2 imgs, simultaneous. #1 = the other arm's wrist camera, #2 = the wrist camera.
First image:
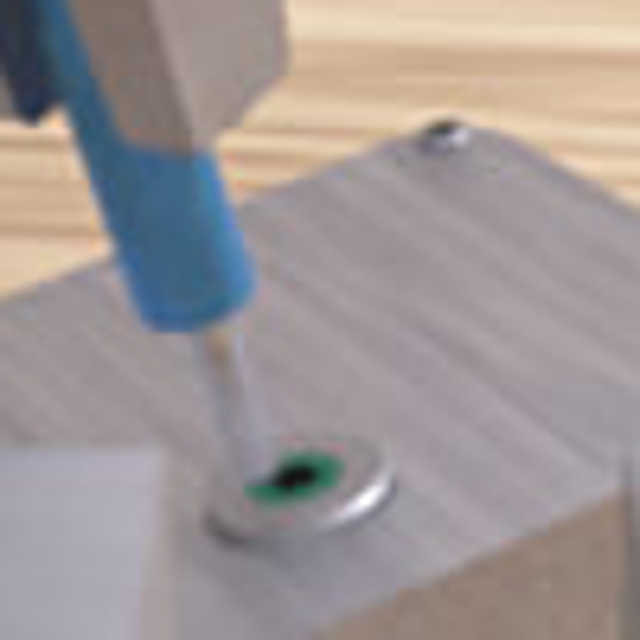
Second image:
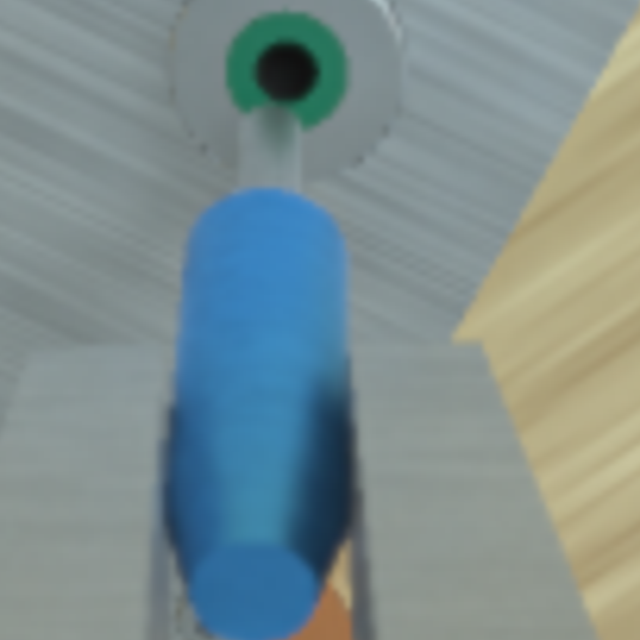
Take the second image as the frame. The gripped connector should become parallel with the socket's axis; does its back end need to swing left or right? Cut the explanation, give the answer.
left

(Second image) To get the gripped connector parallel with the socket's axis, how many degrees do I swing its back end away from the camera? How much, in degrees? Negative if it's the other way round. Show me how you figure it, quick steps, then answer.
If it were straight, the gripped connector would be seen about 18° from end-on
It's seen about 26° from end-on
Its back end leans 26 - 18 = 8° away from the camera, so its leading end points toward the camera
=> -8

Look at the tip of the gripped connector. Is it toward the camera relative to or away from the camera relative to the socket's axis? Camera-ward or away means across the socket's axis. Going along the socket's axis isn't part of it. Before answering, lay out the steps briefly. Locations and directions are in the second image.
The second image: leading end at [270, 128], socket at [286, 72]
The first image: leading end at [257, 472], socket at [294, 478]
Let g be the gap along the axis, d the offset away from the second image's camera, and s the offset to the right in the second image
s ≈ -0.4 mm
In the second image it looks 3.8 mm out along the axis: 0.28 g + 0.96 d = 3.8
In the first image it looks 1.2 mm out along the axis: 0.87 g - 0.3 d - 0.38 s = 1.2
Solving: g = 2.3 mm, d = 3.3 mm
=> away
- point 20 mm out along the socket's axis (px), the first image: [242, 261]
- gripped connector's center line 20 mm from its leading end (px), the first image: [188, 274]
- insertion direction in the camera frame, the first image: [0.18, 0.83, 0.53]
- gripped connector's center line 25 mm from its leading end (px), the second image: [263, 319]
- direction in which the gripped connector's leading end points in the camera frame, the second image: [0.01, -0.56, 0.83]
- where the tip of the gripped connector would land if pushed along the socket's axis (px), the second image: [272, 117]
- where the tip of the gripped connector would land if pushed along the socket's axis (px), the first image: [262, 496]
